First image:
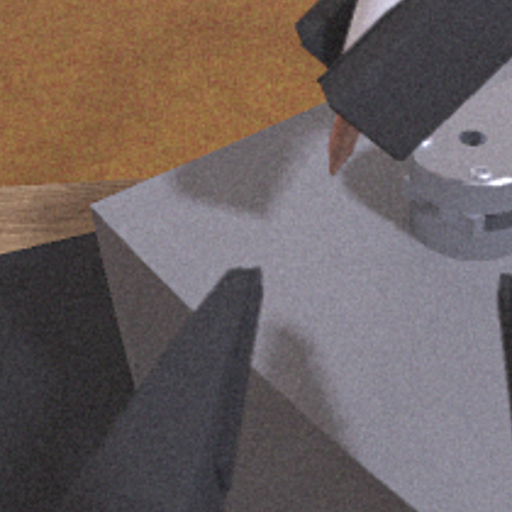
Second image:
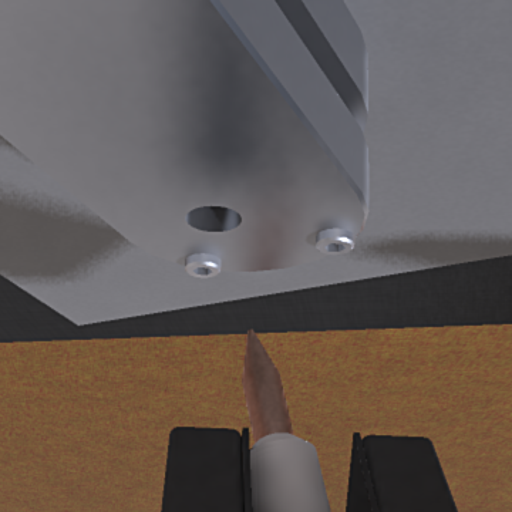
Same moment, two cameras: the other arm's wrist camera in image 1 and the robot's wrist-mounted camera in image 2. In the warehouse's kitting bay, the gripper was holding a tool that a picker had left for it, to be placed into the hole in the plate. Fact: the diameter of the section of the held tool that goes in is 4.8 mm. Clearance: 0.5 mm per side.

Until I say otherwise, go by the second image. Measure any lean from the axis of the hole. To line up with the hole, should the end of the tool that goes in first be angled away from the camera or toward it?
toward
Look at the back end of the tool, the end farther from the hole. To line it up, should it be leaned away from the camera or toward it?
Away
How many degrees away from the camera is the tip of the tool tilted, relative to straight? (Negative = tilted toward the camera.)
13°
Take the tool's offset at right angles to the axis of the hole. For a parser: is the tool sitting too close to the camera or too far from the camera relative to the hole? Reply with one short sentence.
It is too far from the camera.
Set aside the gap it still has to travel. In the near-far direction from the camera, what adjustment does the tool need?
Move it nearer the camera.
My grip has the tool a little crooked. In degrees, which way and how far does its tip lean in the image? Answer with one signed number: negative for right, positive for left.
11°
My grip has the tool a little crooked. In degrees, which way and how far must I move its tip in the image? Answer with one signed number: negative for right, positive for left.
-11°
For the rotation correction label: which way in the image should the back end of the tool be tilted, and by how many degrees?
Left, 11°
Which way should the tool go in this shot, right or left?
It should go left.
